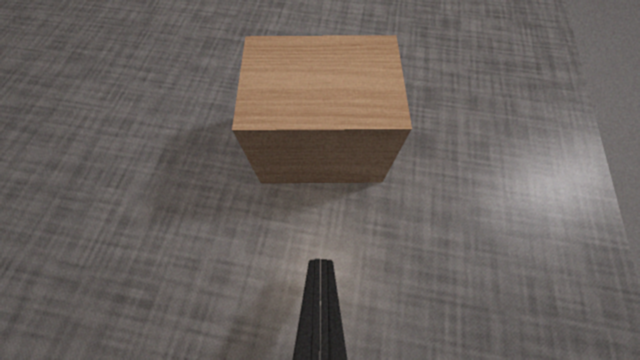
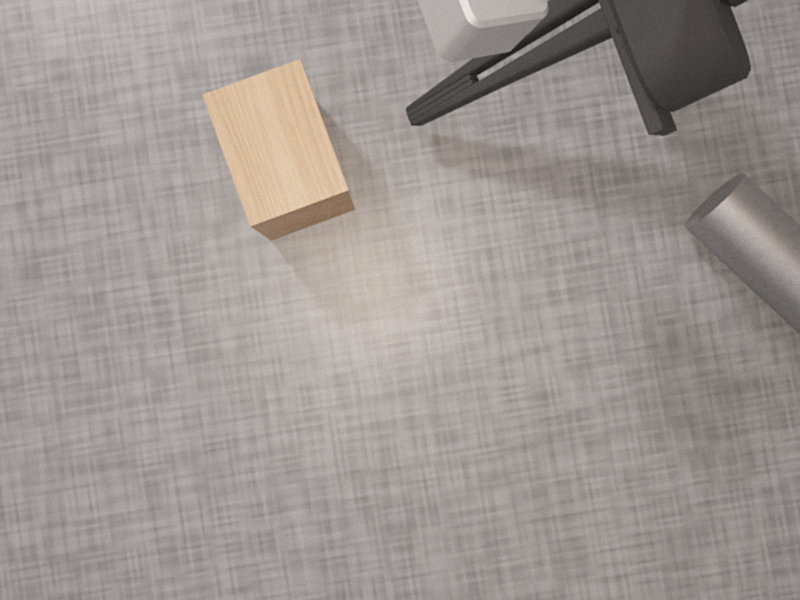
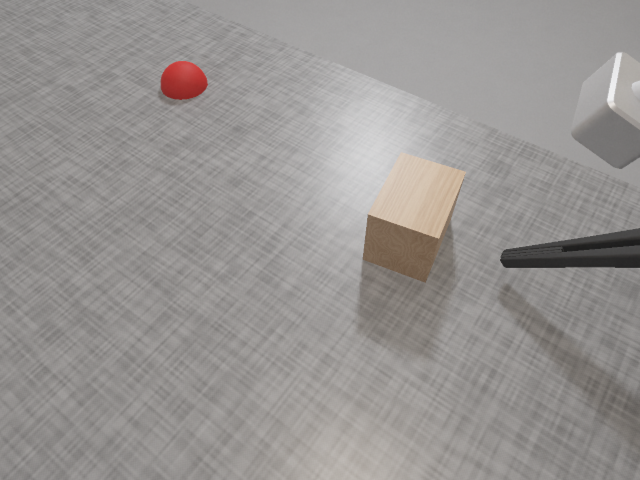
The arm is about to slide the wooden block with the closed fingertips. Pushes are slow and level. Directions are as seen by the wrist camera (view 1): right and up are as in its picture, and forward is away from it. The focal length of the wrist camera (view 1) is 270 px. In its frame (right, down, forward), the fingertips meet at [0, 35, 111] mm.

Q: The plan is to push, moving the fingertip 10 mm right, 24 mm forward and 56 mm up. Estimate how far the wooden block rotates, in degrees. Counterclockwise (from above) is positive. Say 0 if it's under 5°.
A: 15

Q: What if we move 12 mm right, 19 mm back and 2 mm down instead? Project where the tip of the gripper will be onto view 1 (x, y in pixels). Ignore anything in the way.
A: [356, 289]

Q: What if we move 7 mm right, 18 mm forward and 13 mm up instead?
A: [335, 226]
